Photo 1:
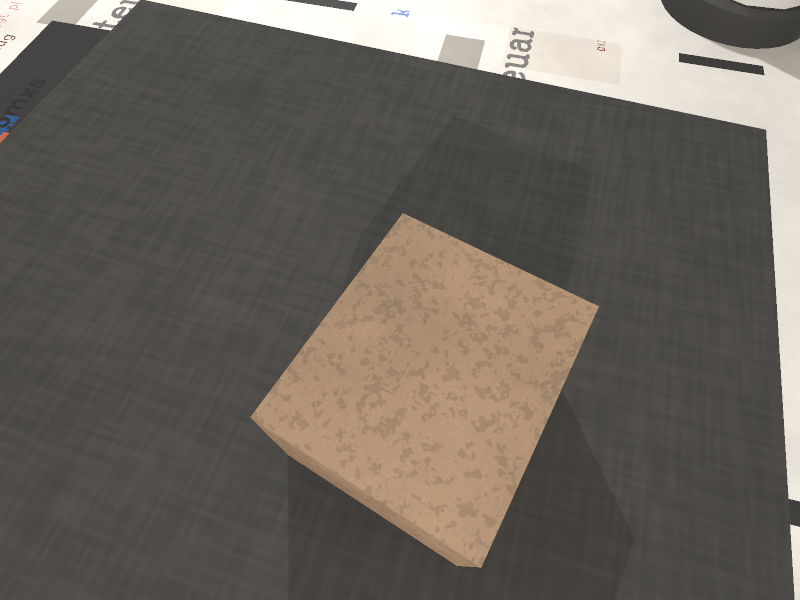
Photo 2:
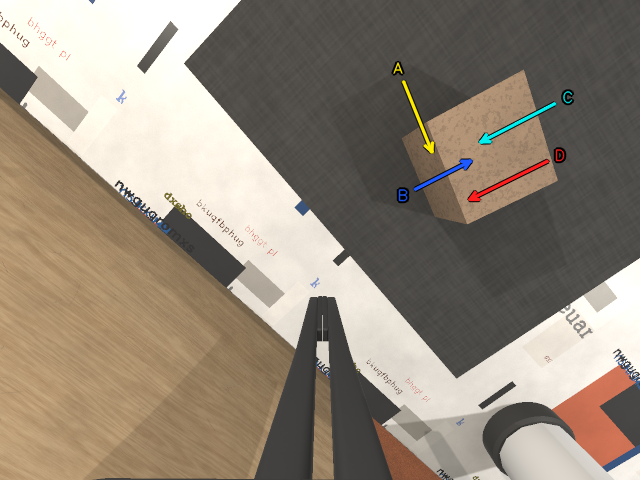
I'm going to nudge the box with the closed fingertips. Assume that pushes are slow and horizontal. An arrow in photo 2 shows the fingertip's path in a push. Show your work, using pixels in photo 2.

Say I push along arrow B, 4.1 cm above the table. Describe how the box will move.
Center of mass: [470, 157]
Path: [415, 189] to [470, 161]
The line of the push goes through the center of mass.
That leaves almost no lever to turn it.
Answer: It slides along with almost no turn.
